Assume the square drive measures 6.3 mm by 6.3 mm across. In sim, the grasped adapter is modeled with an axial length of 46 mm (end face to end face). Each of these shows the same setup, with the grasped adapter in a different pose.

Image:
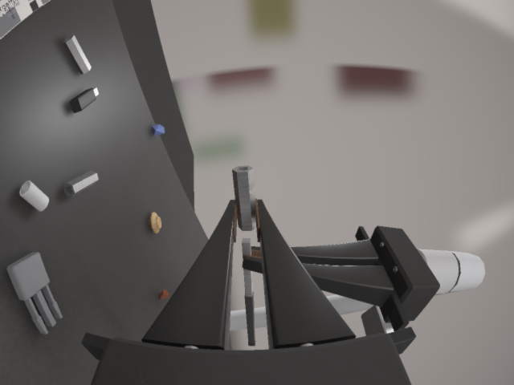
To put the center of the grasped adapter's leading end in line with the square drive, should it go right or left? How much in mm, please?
left, 1.6 mm
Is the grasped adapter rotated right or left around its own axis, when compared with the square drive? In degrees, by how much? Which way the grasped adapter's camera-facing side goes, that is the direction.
right, 5°
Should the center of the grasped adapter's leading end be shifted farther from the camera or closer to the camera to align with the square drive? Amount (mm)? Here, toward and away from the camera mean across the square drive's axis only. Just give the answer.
closer, 1.7 mm
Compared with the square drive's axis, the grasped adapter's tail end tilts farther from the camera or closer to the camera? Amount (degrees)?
farther, 1°
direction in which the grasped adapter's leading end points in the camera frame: [0.07, 0.91, 0.40]
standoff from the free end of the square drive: 11.7 mm

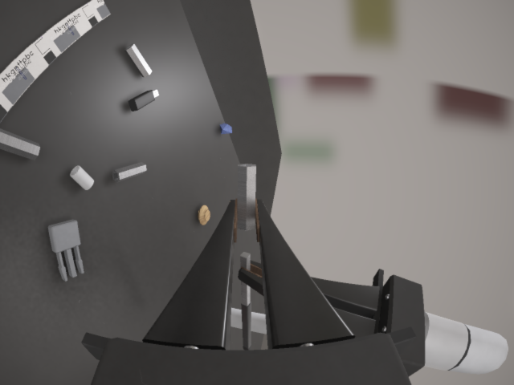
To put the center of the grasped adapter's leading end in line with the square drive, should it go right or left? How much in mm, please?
left, 1.0 mm
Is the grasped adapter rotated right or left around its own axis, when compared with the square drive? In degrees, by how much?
left, 1°
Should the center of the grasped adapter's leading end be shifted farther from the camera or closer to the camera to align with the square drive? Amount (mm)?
farther, 3.2 mm
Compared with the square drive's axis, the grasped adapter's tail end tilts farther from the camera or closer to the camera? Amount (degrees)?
farther, 10°
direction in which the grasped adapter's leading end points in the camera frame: [-0.02, 0.97, 0.25]
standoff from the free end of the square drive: 29.7 mm

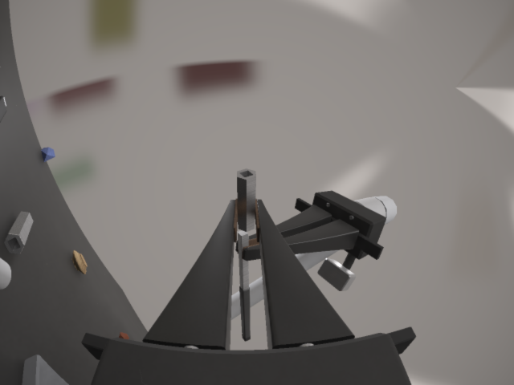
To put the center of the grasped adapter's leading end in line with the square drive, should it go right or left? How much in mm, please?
left, 2.6 mm
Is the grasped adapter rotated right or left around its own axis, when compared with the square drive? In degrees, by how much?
right, 1°
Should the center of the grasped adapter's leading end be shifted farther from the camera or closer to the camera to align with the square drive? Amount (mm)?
farther, 1.1 mm
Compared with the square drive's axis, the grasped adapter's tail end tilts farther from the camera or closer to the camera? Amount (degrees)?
closer, 9°
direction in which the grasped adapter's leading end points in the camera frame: [-0.02, 0.83, 0.56]
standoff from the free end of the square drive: 7.1 mm

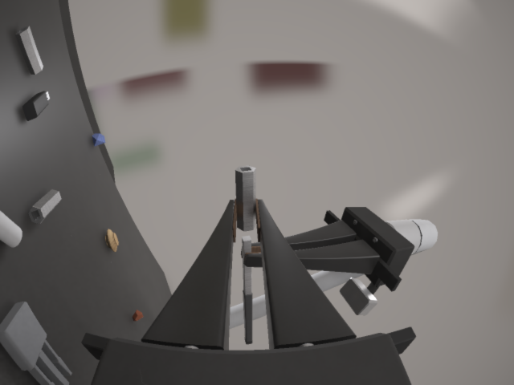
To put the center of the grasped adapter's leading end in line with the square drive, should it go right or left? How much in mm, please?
left, 0.1 mm
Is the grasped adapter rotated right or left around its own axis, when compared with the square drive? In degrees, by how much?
0°
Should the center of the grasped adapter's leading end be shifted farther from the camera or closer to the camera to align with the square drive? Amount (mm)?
farther, 0.1 mm
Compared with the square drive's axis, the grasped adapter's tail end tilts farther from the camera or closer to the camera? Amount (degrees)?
0°
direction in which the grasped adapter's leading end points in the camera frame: [0.00, 0.91, 0.42]
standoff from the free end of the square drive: 11.0 mm
